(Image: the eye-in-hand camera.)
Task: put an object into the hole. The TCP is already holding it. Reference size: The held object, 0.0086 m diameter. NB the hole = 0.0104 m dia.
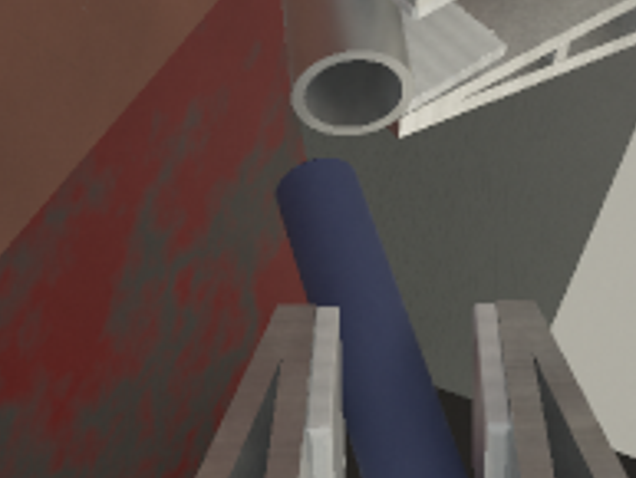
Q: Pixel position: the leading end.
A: (314,181)

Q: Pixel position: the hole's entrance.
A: (353,94)

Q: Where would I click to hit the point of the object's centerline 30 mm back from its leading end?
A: (401,439)

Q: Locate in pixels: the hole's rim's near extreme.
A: (349,60)

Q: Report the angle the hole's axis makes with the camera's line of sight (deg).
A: 48 degrees

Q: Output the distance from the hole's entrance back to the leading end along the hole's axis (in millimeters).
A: 8 mm

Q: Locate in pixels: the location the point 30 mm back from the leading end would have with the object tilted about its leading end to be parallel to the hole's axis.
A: (345,451)

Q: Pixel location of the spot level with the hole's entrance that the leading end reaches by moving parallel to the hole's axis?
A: (308,126)

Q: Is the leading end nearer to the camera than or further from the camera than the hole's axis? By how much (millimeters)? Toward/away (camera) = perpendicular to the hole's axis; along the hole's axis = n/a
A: Further, 4 mm

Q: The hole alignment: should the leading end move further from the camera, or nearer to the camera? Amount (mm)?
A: Nearer, 4 mm
